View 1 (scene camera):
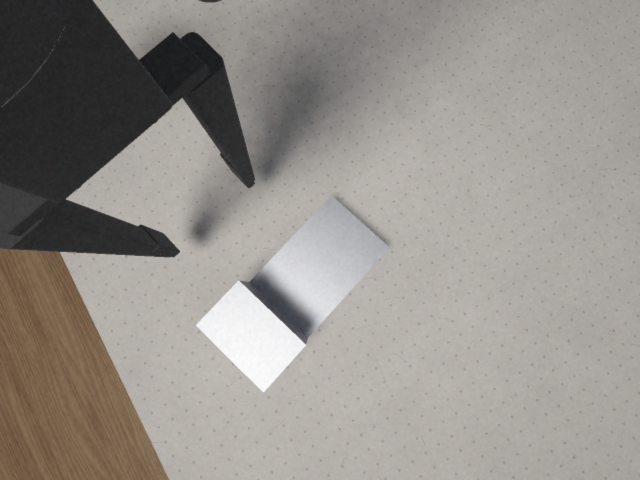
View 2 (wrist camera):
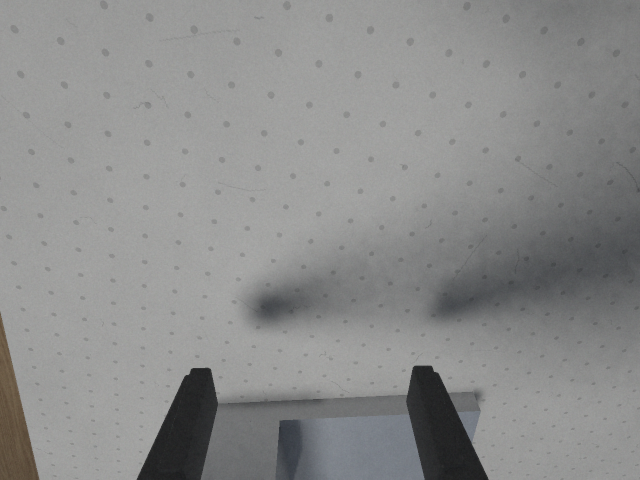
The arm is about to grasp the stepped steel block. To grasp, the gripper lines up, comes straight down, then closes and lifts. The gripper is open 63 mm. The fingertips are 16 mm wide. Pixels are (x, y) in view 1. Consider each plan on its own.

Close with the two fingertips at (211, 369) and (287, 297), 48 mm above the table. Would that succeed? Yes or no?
No

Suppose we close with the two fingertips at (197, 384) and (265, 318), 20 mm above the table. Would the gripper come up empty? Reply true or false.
true

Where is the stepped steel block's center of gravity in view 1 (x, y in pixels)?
(280, 307)

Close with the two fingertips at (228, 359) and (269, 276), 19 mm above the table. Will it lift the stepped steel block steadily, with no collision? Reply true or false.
false

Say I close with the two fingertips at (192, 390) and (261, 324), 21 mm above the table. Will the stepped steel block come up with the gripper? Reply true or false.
false
